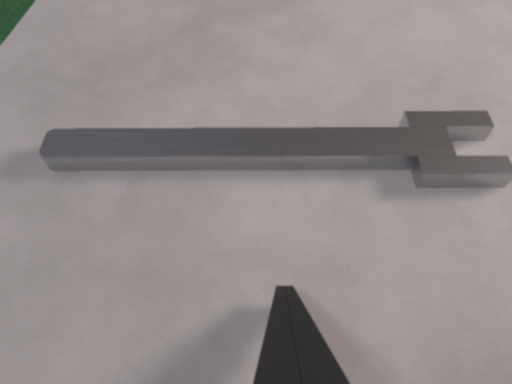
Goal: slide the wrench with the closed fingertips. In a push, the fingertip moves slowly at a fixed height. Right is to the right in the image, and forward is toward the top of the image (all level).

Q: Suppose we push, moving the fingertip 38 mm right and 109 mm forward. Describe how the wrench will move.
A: It slides, and turns counterclockwise by about 25° (seen from above).

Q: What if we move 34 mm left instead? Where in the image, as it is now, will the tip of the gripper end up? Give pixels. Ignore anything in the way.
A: (190, 292)

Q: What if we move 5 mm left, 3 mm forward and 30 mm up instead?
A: (273, 246)
